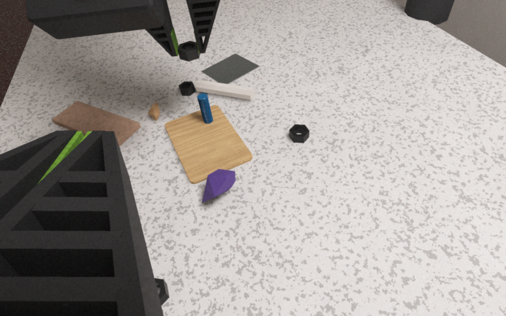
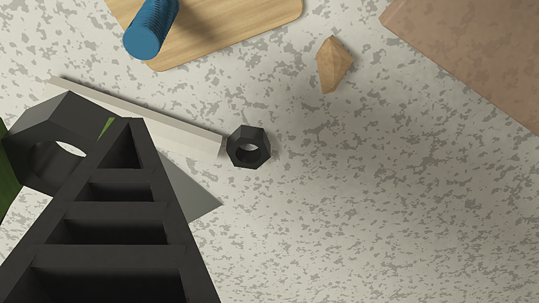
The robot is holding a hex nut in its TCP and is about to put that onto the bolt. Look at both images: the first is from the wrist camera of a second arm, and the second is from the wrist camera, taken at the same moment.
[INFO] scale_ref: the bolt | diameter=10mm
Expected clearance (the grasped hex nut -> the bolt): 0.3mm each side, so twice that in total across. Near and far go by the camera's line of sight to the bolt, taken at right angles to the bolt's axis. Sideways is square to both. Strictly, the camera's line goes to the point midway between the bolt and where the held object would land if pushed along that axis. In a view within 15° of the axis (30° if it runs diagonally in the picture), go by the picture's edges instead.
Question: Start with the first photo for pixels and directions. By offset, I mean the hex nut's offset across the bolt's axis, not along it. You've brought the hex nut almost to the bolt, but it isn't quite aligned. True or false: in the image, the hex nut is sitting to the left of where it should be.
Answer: True
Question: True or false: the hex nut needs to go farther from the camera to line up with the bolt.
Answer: True
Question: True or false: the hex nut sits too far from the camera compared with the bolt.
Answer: False
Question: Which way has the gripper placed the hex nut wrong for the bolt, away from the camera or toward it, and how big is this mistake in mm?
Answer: Toward the camera, 3 mm.
